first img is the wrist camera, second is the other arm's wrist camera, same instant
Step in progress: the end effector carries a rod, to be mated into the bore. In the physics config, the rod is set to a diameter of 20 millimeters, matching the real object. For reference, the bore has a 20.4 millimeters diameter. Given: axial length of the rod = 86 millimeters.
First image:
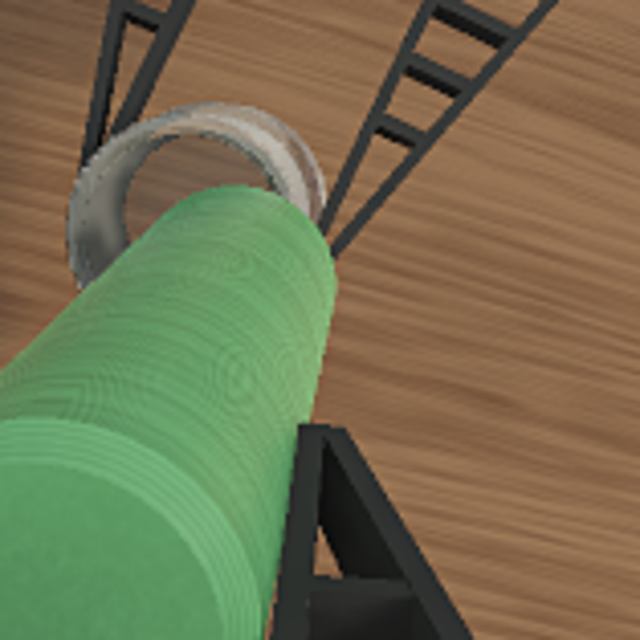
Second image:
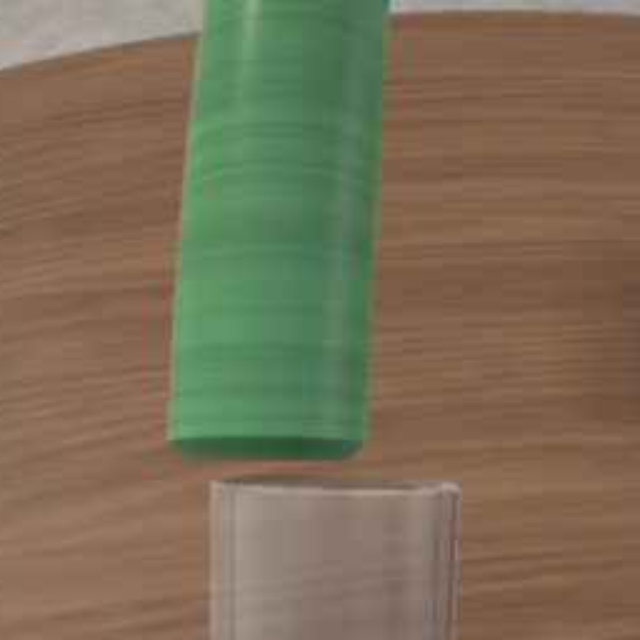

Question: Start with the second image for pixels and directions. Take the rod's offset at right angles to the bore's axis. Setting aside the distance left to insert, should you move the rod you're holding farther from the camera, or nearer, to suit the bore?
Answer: Nearer

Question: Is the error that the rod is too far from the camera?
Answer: Yes

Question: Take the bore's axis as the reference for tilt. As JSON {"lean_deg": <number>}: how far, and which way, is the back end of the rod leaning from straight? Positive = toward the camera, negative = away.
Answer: {"lean_deg": -5}

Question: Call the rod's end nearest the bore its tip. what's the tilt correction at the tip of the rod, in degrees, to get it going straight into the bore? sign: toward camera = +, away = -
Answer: -5°

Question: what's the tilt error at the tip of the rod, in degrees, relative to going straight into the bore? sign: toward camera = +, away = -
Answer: +5°

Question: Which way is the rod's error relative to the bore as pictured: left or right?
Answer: Left
